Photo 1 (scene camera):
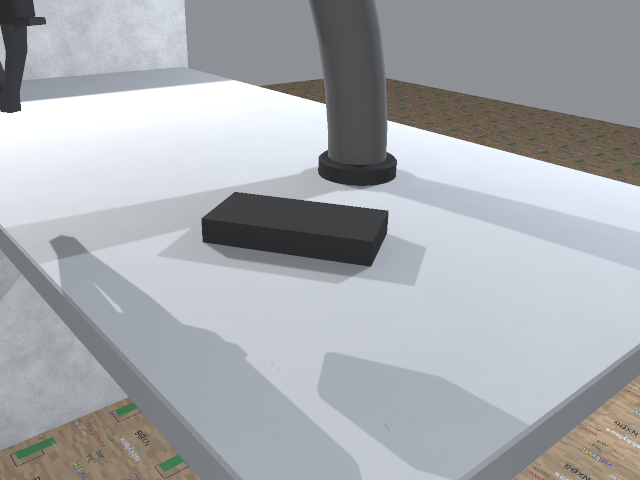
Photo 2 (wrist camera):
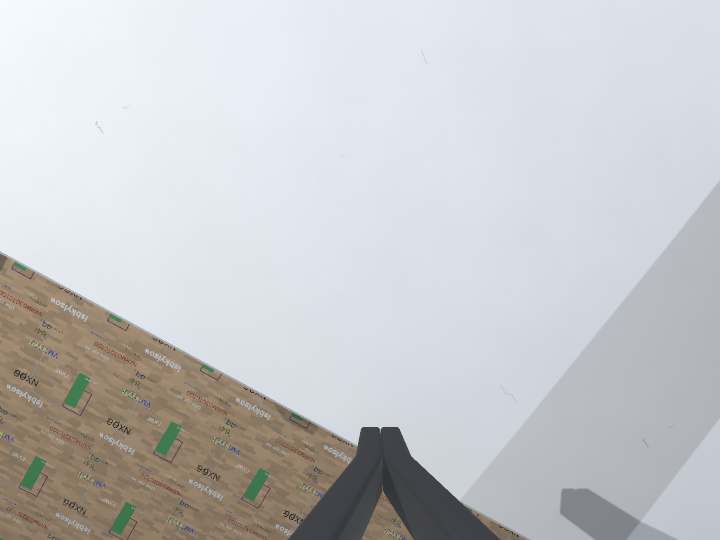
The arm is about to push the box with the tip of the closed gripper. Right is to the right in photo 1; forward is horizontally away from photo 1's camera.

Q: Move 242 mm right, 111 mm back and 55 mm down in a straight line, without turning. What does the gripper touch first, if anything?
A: Nothing
